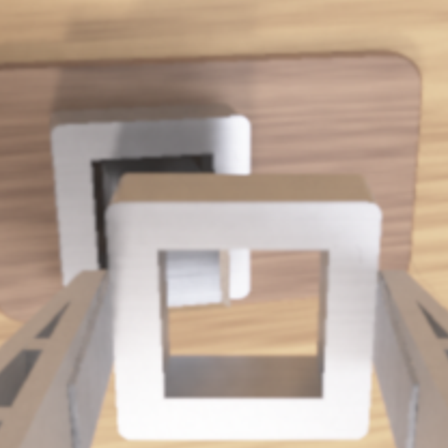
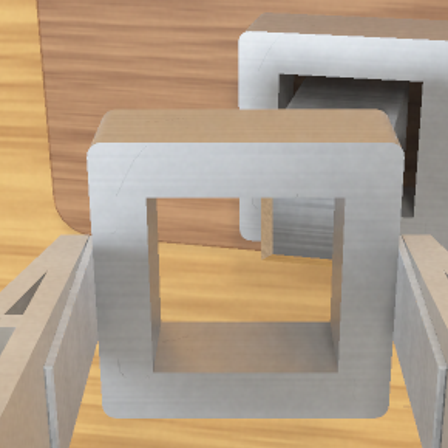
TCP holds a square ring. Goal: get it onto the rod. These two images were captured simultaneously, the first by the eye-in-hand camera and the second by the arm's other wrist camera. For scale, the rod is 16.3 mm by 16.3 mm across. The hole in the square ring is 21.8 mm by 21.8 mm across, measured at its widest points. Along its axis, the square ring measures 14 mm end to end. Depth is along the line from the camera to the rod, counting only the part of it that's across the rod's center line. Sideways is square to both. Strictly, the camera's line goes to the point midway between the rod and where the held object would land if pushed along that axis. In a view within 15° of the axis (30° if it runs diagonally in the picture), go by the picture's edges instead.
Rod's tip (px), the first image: x=180, y=267
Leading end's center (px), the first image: x=243, y=287
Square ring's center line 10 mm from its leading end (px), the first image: x=243, y=316
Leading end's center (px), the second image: x=245, y=243
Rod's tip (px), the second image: x=318, y=215
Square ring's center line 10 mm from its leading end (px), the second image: x=245, y=275
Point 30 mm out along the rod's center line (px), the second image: x=274, y=320
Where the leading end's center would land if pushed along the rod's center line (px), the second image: x=262, y=211
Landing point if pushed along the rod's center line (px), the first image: x=228, y=263
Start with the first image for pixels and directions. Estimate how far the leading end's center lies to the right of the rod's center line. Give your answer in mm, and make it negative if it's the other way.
6.8
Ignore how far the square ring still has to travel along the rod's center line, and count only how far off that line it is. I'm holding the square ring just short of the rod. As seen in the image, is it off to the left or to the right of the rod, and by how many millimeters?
To the right, 6.8 mm
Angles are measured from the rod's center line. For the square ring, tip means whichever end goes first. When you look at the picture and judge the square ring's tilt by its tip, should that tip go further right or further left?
The tip should go further left.
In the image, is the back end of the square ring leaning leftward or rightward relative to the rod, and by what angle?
Leftward, 12°
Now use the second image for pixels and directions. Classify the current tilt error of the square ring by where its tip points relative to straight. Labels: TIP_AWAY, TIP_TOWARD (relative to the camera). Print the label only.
TIP_AWAY
